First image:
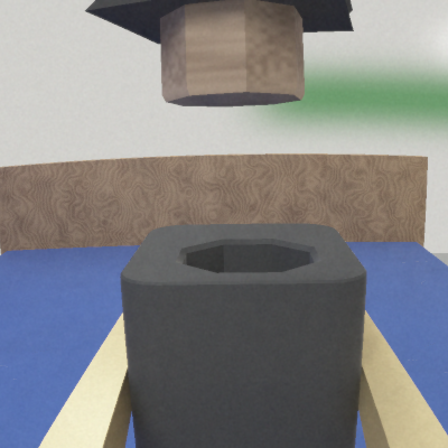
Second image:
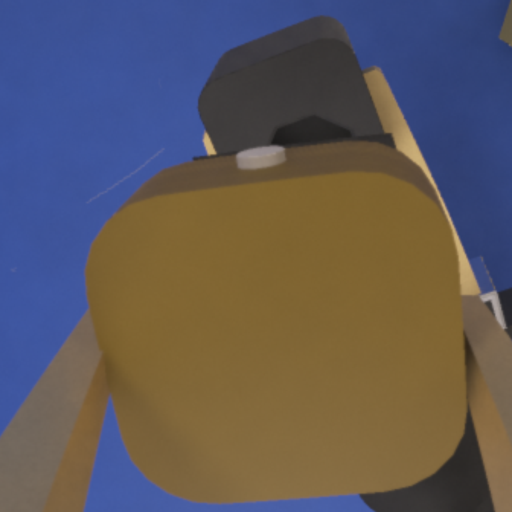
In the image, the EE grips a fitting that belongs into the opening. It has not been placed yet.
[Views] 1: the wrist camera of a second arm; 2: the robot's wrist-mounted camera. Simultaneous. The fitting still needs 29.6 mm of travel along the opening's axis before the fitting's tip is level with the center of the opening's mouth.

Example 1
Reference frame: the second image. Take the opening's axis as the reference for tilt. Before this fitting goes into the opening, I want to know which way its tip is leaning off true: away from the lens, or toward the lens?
Away from the lens
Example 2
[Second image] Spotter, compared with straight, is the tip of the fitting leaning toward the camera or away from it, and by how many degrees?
Away from the camera, 5°
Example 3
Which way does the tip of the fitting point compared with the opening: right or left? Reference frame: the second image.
Right
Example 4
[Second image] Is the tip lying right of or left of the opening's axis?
left
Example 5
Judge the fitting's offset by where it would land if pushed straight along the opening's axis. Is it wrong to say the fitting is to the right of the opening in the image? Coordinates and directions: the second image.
Yes
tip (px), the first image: (234, 100)
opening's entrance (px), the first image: (248, 253)
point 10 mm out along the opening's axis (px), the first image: (247, 203)
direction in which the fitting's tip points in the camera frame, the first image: [0.03, 0.97, 0.25]
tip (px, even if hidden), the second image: (305, 204)
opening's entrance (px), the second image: (312, 164)
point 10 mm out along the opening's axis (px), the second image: (313, 176)
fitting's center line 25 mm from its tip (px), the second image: (300, 235)
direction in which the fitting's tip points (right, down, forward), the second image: [0.09, -0.41, 0.91]
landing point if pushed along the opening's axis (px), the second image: (305, 167)
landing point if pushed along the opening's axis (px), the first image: (236, 254)
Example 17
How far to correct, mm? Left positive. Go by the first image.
-2 mm
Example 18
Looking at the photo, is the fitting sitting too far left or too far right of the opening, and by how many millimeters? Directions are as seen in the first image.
Too far left, 2 mm
